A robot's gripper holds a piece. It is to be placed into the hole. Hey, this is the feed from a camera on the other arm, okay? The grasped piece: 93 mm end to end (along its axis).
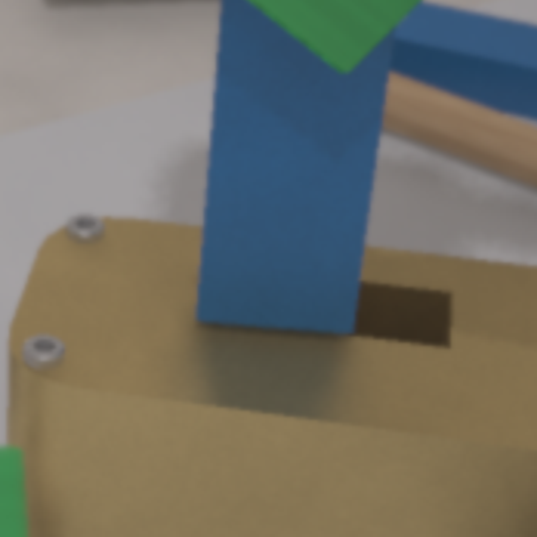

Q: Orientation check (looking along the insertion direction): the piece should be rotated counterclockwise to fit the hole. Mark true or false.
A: False

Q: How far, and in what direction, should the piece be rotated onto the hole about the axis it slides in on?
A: 4 degrees clockwise

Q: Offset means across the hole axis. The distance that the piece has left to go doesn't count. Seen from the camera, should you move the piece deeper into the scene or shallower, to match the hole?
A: Deeper

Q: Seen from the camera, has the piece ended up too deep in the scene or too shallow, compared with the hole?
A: Too shallow

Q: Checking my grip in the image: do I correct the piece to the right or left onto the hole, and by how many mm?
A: Right, 11.7 mm
